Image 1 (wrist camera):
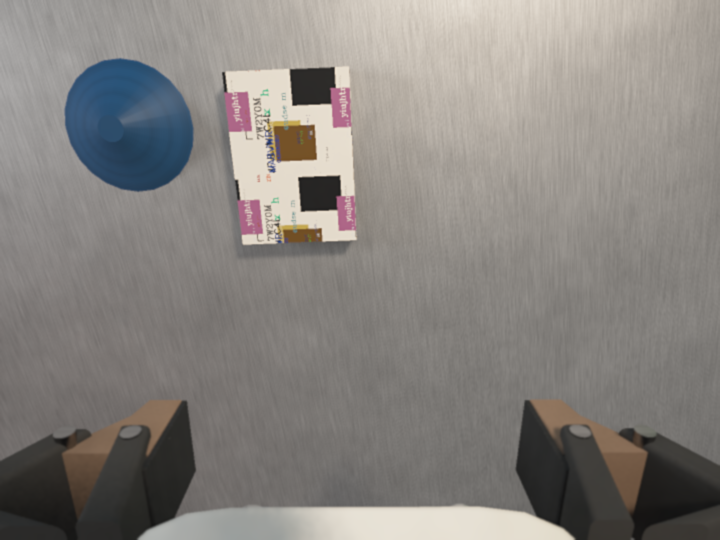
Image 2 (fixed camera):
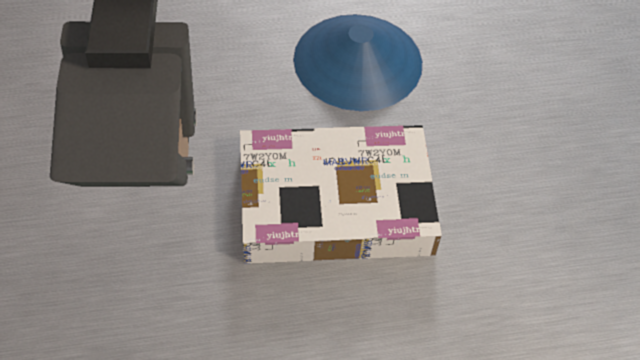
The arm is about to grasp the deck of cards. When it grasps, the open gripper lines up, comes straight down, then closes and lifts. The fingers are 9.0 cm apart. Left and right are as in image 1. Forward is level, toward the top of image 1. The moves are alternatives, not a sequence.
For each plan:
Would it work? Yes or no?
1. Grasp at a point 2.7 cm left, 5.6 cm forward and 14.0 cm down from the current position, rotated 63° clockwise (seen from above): No
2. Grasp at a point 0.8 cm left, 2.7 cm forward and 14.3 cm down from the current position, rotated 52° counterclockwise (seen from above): No
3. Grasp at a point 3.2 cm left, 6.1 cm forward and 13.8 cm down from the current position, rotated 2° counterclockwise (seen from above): Yes
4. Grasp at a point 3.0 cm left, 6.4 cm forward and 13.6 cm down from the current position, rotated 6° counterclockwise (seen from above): Yes
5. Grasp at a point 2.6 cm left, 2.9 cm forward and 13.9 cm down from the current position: Yes
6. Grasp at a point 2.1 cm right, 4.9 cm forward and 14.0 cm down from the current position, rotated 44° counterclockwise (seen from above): No
